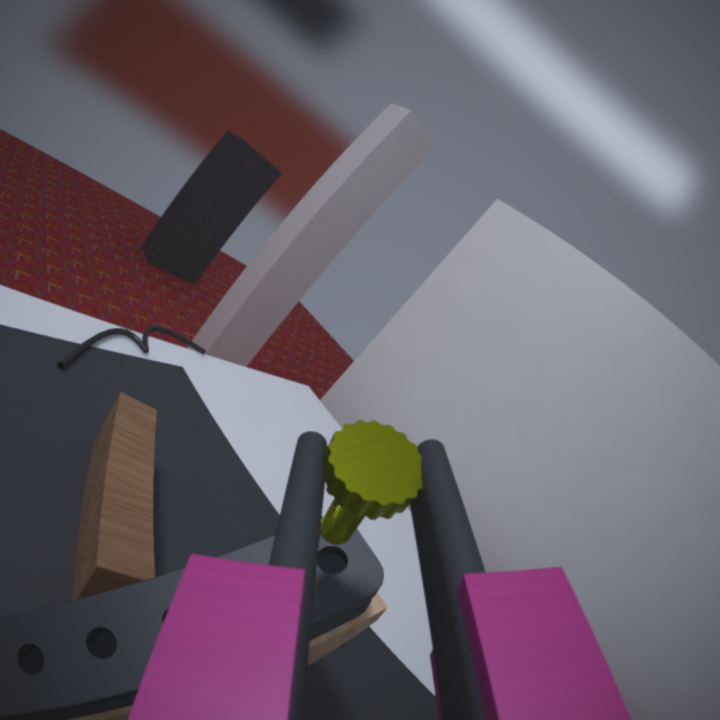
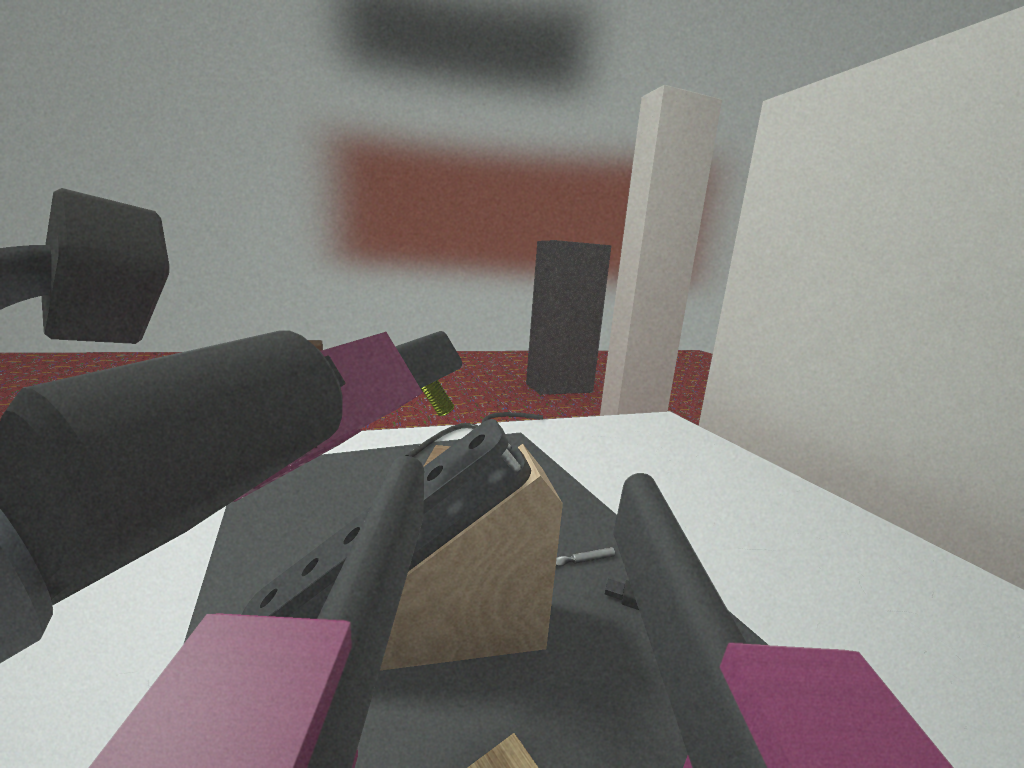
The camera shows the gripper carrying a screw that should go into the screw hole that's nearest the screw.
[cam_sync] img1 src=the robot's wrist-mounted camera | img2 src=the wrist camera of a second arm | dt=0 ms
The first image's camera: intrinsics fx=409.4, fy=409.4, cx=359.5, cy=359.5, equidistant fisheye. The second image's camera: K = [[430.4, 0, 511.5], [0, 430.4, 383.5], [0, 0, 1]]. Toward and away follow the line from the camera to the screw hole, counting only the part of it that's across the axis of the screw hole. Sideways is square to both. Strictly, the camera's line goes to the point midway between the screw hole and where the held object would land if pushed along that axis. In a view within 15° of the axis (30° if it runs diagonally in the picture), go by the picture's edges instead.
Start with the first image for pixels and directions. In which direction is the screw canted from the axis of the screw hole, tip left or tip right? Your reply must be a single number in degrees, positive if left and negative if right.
9

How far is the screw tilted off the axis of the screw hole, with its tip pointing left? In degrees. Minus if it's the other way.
9

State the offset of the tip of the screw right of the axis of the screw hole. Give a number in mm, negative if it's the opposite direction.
-1.4

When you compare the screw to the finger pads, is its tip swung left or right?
Left

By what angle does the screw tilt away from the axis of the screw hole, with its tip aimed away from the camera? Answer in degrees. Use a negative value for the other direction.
-2

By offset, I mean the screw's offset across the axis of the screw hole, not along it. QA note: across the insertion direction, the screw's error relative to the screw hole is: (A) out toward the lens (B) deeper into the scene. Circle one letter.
A
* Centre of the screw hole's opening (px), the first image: [332, 559]
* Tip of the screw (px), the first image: [334, 530]
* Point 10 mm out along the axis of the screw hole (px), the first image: [335, 548]
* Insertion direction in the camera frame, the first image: [-0.15, 0.77, 0.62]
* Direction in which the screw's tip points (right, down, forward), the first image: [-0.31, 0.74, 0.60]
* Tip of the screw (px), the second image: [446, 410]
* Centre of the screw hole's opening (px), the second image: [476, 441]
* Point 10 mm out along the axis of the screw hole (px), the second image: [465, 428]
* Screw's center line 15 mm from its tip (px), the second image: [431, 387]
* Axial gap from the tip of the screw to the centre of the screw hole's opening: 24.1 mm
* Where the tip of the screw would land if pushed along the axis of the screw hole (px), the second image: [474, 443]
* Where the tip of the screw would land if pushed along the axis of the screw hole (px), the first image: [327, 561]

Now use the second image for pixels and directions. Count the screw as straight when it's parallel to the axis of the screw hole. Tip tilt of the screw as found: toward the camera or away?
As found, the tip is tilted 6° away from the camera.

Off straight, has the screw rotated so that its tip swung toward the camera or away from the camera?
Away from the camera
